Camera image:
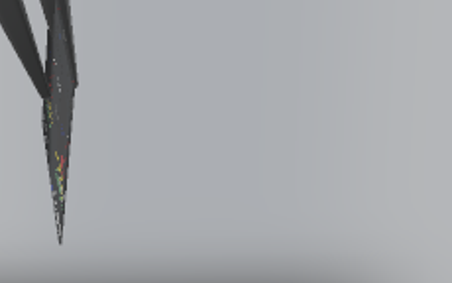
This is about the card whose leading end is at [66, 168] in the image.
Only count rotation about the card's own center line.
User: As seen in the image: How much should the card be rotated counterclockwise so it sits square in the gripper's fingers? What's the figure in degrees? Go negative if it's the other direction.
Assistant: 21.8
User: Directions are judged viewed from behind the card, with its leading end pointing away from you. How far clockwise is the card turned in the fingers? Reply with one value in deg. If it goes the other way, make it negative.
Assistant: -21.8
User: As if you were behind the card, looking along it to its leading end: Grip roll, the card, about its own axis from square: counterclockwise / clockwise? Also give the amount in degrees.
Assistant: 21.8 deg counterclockwise
